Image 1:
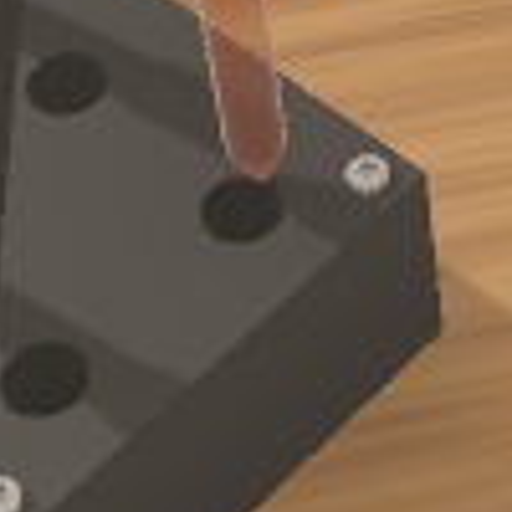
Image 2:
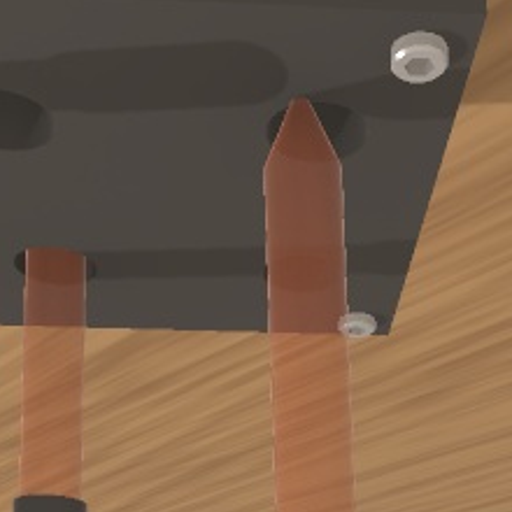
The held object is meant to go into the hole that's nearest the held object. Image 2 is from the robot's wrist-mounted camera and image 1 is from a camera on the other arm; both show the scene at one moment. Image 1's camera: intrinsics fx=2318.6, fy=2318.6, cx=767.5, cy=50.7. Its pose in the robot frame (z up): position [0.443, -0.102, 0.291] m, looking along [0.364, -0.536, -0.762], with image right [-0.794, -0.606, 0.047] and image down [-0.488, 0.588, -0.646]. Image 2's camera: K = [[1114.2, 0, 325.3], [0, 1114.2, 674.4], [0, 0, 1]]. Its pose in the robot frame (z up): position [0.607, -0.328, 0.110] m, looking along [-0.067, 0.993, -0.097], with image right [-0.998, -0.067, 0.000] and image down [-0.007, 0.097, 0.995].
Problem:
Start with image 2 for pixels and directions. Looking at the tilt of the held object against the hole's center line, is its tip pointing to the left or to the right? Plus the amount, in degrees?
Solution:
left, 2°
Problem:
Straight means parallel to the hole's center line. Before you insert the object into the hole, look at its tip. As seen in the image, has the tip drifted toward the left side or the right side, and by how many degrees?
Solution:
The left side, 2 degrees
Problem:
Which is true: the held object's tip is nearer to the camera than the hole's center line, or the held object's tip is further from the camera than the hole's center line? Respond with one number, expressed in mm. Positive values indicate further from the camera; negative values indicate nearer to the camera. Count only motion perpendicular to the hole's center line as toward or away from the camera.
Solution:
-5.7
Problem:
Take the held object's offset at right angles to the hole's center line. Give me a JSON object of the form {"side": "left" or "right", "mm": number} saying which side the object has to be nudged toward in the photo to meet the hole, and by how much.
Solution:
{"side": "right", "mm": 1.8}
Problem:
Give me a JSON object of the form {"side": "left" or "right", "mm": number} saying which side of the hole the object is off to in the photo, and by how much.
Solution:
{"side": "left", "mm": 1.8}
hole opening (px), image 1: (242, 209)
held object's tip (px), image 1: (261, 174)
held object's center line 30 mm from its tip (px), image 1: (237, 34)
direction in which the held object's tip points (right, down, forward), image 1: [-0.07, 0.62, 0.78]
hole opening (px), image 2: (317, 133)
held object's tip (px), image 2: (300, 103)
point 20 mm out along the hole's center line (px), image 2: (317, 309)
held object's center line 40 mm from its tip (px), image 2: (314, 478)
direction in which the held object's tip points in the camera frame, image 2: [-0.04, -1.00, 0.09]
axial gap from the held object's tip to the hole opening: 0.2 mm
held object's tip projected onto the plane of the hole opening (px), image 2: (300, 101)
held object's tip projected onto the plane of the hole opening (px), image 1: (261, 175)
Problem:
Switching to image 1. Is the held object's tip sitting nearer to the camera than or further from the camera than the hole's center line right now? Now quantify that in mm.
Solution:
further, 4.9 mm
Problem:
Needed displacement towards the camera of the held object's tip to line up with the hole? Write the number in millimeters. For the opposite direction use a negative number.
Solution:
4.9
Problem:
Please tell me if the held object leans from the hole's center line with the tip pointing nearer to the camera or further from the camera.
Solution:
further
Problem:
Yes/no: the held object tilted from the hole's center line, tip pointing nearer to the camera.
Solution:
no
